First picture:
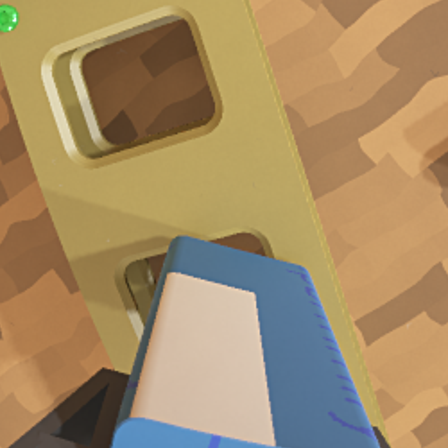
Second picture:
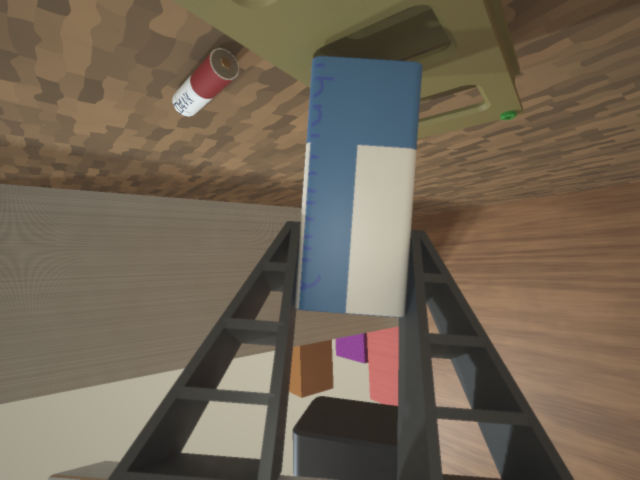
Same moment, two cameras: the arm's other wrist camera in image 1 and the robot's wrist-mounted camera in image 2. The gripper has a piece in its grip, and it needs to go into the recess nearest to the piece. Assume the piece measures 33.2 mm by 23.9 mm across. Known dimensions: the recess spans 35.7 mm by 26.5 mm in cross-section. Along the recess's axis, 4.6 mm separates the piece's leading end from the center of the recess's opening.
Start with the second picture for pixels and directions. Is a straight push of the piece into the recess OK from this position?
No. Swing the piece's tail end 7° right and 3° towards the camera, pivoting on its tip. Roll it 34° counterclockwise, as seen from its tail end. Shift the piece 6.8 mm right and 3.6 mm towards the camera. Then slide it straight in.
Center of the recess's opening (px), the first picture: (202, 298)
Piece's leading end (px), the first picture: (229, 297)
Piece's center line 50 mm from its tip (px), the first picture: (232, 413)
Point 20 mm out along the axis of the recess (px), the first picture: (187, 336)
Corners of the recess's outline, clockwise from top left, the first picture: (116, 267), (256, 229), (290, 327), (154, 359)
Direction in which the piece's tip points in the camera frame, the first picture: [-0.07, -0.04, 1.00]
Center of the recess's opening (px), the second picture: (384, 54)
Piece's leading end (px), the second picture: (364, 76)
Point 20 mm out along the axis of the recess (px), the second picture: (387, 116)
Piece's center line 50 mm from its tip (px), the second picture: (353, 230)
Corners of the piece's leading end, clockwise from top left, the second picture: (311, 54), (425, 61), (407, 94), (314, 88)
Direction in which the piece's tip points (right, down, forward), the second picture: [0.07, -1.00, -0.01]
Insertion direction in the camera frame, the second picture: [-0.04, -1.00, 0.07]
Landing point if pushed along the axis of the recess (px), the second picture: (363, 63)
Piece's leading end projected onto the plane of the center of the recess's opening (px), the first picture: (232, 289)
